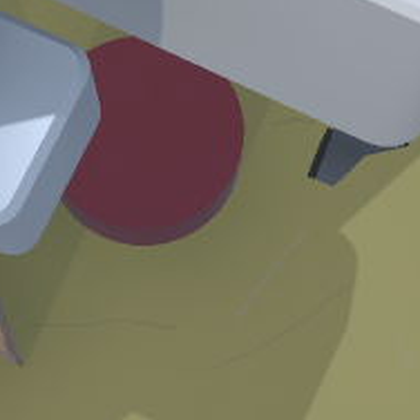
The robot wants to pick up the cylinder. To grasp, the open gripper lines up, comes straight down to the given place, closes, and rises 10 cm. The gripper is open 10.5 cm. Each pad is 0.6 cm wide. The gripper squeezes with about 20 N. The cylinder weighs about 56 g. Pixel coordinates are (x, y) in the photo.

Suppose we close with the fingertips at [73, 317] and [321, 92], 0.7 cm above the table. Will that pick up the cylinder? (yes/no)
no
